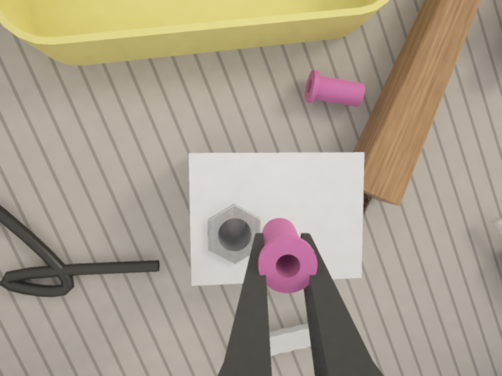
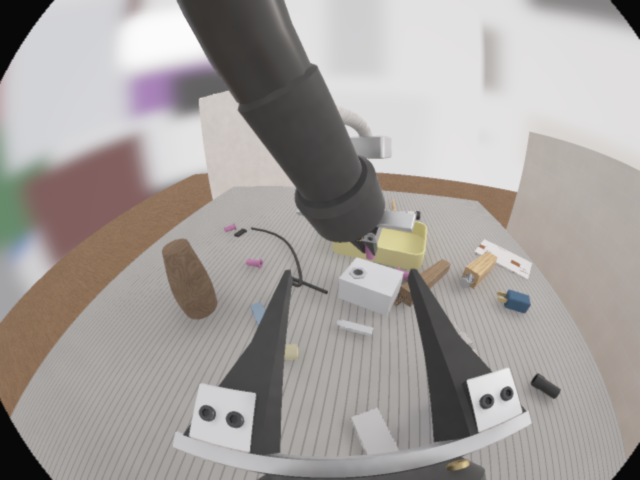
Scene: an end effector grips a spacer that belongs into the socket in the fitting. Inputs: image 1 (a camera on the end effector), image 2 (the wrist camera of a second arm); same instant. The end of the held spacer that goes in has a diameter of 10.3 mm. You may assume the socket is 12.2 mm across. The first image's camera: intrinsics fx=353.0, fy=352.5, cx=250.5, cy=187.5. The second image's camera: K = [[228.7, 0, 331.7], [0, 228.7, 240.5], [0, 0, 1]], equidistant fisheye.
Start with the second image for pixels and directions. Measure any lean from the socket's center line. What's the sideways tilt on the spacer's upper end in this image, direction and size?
Left, 8°

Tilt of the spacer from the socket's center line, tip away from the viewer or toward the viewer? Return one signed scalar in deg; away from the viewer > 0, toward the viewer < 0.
4

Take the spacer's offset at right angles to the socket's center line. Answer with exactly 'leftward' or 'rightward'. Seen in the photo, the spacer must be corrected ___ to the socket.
leftward

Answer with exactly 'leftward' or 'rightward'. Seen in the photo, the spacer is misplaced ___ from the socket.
rightward
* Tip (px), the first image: x=279, y=234
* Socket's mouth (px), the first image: x=234, y=234
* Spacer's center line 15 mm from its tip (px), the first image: x=284, y=253
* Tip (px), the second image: x=370, y=257
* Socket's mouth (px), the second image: x=358, y=272
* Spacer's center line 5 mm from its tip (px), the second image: x=370, y=253
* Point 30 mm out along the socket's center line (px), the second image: x=359, y=251
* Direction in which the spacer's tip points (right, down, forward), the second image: [0.15, 0.82, 0.55]
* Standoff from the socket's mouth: 23 mm
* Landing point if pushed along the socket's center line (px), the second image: x=368, y=272
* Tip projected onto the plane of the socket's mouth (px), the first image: x=266, y=220
